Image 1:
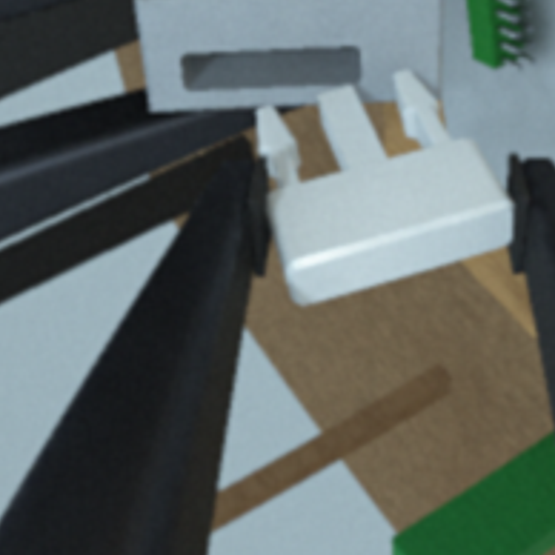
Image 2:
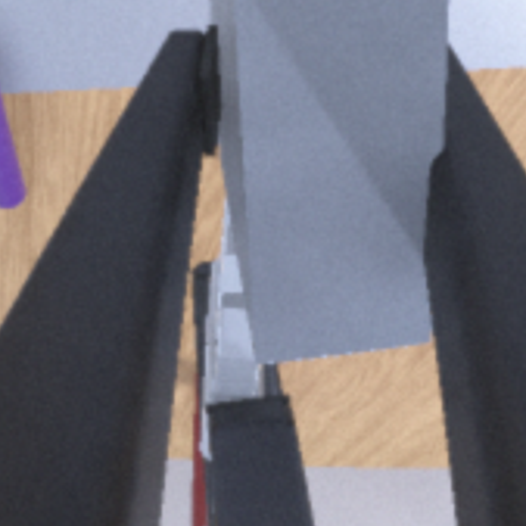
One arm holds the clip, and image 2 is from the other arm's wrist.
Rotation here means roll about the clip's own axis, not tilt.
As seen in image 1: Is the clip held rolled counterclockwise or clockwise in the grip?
Counterclockwise

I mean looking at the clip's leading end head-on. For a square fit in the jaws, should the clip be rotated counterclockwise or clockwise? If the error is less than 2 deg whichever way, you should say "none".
Counterclockwise

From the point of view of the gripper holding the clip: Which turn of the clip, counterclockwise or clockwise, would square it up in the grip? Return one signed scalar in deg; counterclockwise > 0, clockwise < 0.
-5.8

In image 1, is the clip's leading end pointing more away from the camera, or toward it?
Away
